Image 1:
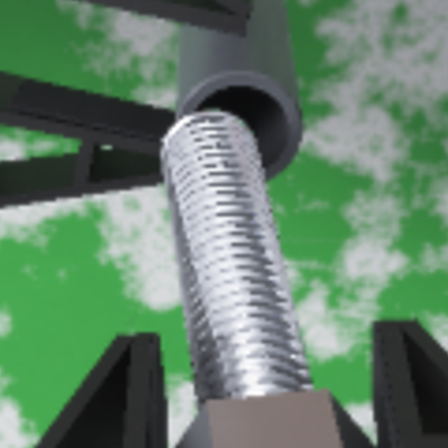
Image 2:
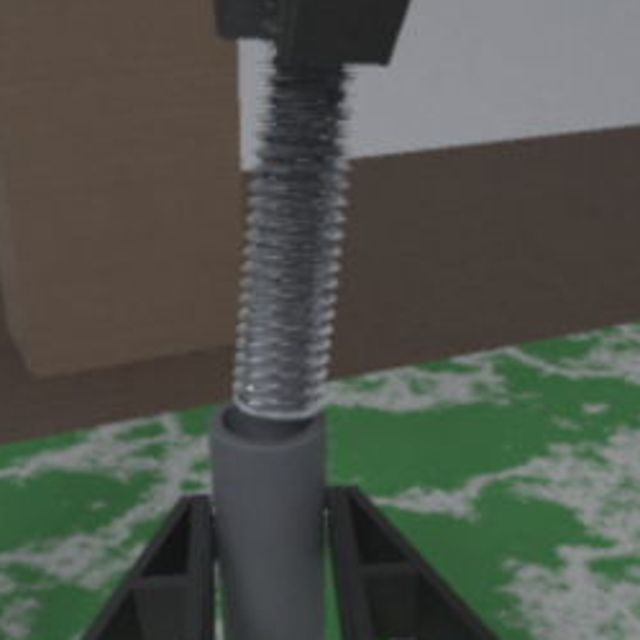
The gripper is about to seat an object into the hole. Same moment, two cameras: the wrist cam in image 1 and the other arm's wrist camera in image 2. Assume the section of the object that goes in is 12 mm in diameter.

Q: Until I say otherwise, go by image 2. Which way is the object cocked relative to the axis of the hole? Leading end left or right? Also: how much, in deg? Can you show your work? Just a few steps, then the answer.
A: Leading end at [276, 404]
30 mm back along its center line: [300, 162]
If it were straight, that would be at [271, 167]
The difference has a component of 30.0 px right
At about 8.78 px/mm, that's 30.0 / 8.78 = 3.4 mm
Its tail end leans asin(3.4 / 30) = 7° that way, so its leading end points left
Answer: 7° left
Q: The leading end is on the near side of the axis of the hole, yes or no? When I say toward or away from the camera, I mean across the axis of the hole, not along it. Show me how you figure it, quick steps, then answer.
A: Image 2: leading end at [276, 404], hole at [267, 417]
Image 1: leading end at [208, 148], hole at [239, 131]
Let g be the gap along the axis, d the offset away from image 2's camera, and s the offset to the right in image 2
s ≈ 1.3 mm
In image 2 it looks 1.6 mm out along the axis: 0.88 g + 0.47 d = 1.6
In image 1 it looks -3.9 mm across the axis (right is positive): 0.96 d - 0.27 s = -3.9
Solving: g = 3.8 mm, d = -3.7 mm
Answer: Yes
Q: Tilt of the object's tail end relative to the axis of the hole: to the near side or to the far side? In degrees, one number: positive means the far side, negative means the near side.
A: +8
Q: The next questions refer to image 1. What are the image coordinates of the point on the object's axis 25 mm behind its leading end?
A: [232, 274]
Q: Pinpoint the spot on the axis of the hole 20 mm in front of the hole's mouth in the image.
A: [242, 206]
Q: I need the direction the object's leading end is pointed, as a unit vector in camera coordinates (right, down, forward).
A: [-0.07, -0.63, 0.77]
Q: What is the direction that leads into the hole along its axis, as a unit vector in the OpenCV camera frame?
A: [0.03, -0.52, 0.86]
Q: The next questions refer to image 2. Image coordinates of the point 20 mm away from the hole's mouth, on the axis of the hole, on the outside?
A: [263, 275]
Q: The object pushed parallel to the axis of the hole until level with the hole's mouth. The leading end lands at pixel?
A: [277, 430]
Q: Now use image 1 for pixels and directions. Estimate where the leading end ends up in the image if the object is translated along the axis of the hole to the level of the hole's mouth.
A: [208, 135]
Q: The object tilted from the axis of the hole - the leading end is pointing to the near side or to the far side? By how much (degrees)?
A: 8° to the near side
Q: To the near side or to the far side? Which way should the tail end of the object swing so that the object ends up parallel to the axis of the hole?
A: Near side
